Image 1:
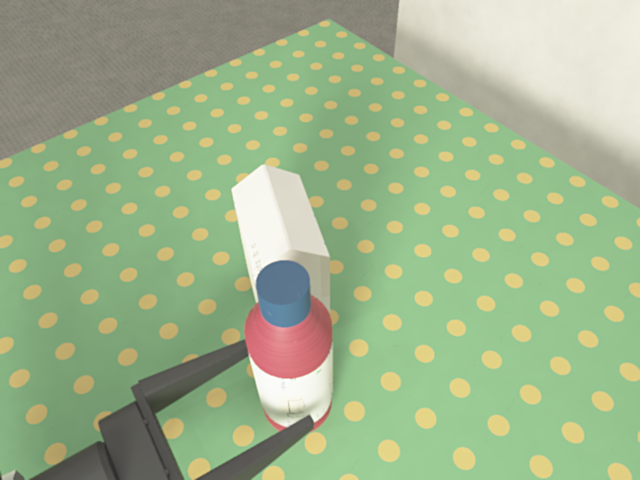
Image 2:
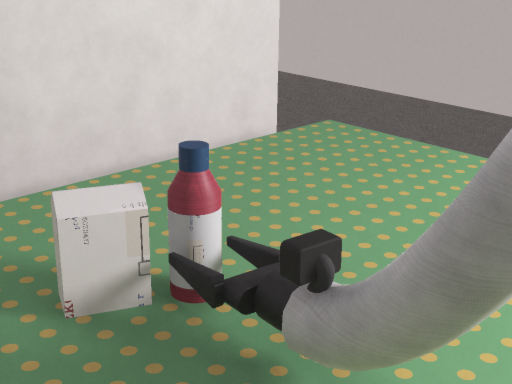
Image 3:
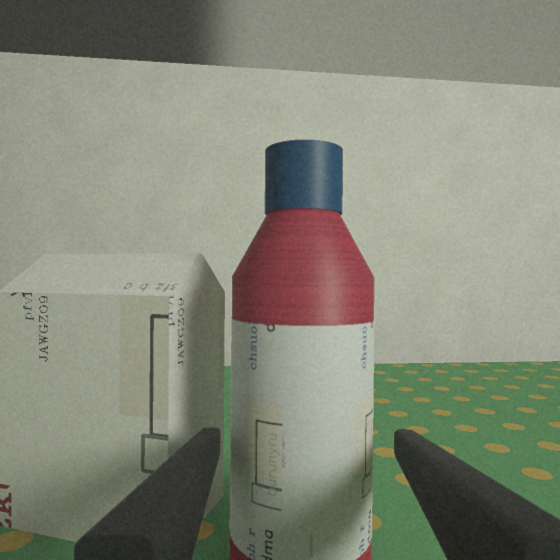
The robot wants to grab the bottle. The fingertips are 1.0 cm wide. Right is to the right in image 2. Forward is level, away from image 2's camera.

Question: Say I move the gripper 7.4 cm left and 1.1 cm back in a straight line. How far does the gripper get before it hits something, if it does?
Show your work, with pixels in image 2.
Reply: Path of the gripper's tip: (200, 248) to (121, 252)
Height above the table: 4.8 cm to 4.8 cm
After 0.9 cm, a finger hits the bottle at (217, 244).
Answer: About 0.9 cm
